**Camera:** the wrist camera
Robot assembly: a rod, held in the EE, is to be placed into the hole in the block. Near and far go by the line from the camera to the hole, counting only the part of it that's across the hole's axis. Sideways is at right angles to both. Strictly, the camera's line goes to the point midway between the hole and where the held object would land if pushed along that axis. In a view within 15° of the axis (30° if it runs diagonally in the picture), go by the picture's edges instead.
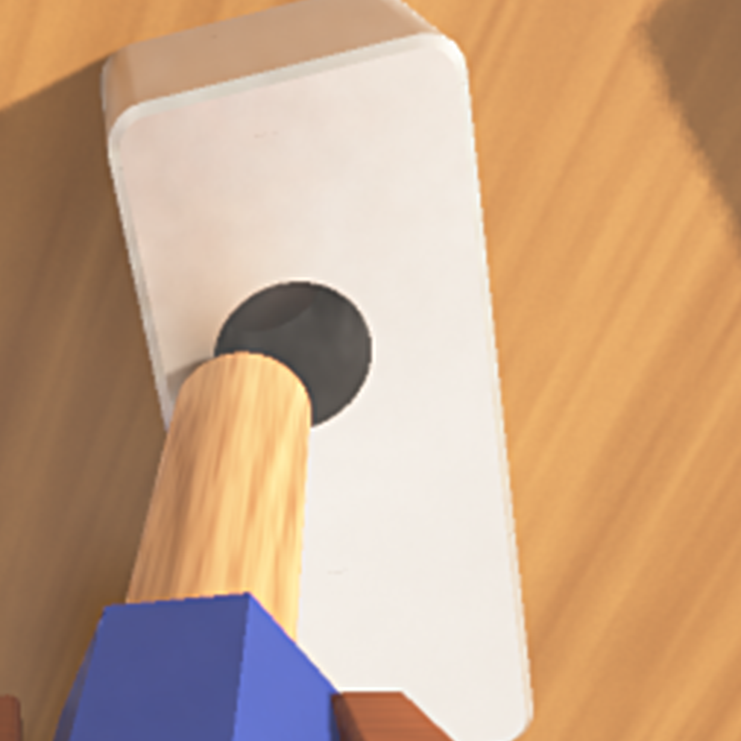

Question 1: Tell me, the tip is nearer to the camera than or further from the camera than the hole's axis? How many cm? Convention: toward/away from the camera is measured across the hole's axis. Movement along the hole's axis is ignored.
Further, 0.4 cm
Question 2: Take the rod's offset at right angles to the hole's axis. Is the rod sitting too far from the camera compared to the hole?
Yes
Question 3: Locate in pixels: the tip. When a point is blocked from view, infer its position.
(242, 413)
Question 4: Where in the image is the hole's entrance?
(292, 358)
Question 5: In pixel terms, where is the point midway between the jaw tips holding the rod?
(171, 736)
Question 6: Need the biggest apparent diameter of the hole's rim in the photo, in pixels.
162 px
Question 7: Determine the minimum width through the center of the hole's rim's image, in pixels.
146 px
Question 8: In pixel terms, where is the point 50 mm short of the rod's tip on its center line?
(211, 613)
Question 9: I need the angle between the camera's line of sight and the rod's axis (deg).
22.9°
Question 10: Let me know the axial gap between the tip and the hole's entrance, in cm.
0.1 cm
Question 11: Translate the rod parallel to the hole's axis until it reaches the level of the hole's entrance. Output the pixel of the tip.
(241, 409)
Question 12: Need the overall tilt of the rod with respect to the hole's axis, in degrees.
9.1°
